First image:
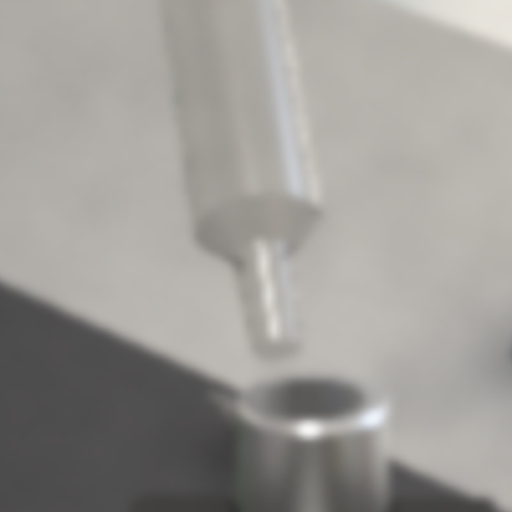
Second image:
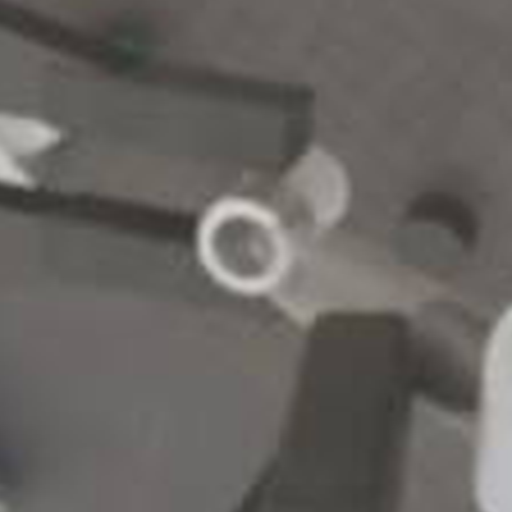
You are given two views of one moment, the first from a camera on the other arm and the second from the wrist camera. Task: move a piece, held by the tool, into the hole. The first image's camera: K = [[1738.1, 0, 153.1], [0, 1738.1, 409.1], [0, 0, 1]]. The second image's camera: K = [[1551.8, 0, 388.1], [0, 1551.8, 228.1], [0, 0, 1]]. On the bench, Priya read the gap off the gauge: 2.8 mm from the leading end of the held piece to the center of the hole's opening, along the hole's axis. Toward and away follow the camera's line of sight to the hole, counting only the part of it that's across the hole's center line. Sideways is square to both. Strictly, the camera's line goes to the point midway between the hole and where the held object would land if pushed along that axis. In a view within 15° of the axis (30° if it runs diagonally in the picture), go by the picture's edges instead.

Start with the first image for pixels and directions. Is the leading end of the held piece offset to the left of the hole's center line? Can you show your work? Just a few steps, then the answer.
Tip at [277, 350], hole at [312, 398]
Gap along the axis ≈ 2.8 mm
Pushed straight in, it lands at [277, 380]
Its miss has a component of 35.2 px left
Scale that way ≈ 11.97 px/mm
Offset = 35.2 / 11.97 = 2.9 mm
Answer: yes
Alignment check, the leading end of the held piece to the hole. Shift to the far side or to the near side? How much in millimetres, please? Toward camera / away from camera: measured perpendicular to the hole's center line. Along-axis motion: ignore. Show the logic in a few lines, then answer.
The first image: tip at [277, 350], hole at [312, 398]
The second image: tip at [264, 240], hole at [242, 247]
Let g be the gap along the axis, d the offset away from the first image's camera, and s the offset to the right in the first image
s ≈ -2.9 mm
In the first image it looks 4.1 mm out along the axis: 0.92 g + 0.39 d = 4.1
In the second image it looks 1.3 mm across the axis (down is positive): 0.78 d + 0.62 s = 1.3
Solving: g = 2.8 mm, d = 4.0 mm
Answer: near side, 4.0 mm
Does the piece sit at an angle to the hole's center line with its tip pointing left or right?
right
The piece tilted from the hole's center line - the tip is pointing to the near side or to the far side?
near side
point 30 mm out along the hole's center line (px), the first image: [313, 34]
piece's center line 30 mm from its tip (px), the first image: [228, 52]
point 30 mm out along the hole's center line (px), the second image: [139, 350]
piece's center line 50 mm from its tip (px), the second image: [476, 371]
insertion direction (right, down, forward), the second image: [0.29, -0.36, 0.88]
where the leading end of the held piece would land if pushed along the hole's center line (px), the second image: [273, 232]
